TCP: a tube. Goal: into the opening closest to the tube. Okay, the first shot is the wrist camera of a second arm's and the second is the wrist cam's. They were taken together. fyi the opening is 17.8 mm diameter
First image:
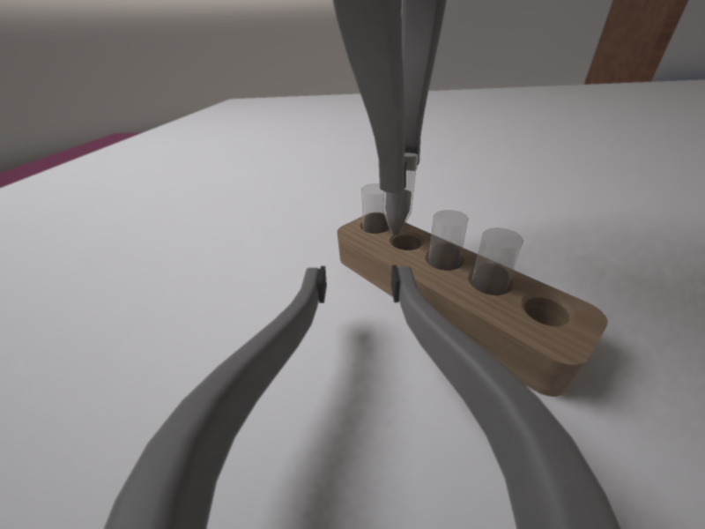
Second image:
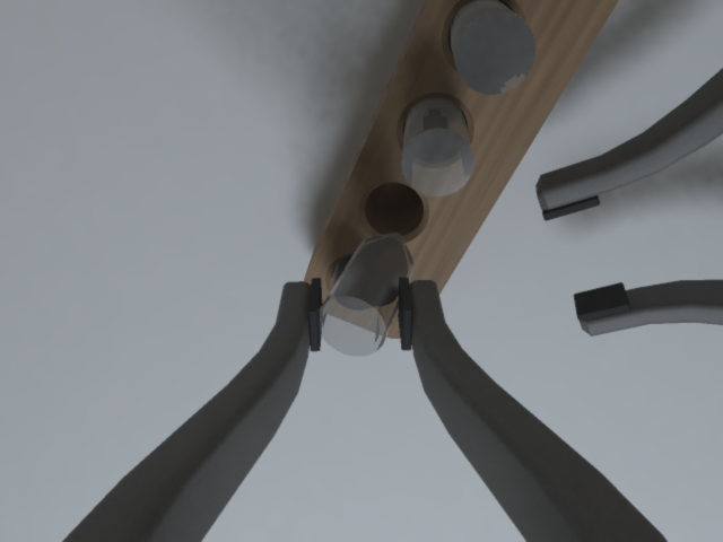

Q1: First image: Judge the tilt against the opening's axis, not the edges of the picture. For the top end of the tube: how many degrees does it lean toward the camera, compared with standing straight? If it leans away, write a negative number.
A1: -11°
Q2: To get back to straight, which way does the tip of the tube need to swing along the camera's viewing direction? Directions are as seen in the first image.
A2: Away from the camera
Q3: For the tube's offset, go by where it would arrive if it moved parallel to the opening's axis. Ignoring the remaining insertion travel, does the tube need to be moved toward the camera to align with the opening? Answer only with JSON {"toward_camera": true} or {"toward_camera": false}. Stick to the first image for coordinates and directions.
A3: {"toward_camera": true}
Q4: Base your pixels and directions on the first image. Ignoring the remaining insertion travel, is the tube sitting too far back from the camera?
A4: Yes.
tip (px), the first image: (395, 235)
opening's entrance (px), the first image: (407, 240)
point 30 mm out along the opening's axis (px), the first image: (409, 194)
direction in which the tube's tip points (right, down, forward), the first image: [-0.02, 0.89, 0.45]
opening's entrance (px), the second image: (393, 212)
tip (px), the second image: (396, 238)
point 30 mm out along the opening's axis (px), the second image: (389, 261)
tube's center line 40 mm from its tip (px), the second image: (358, 312)
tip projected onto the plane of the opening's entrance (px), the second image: (396, 234)
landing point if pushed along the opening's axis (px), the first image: (395, 239)
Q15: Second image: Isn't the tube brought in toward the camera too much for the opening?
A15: No
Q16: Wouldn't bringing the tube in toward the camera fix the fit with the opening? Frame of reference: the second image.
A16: Yes
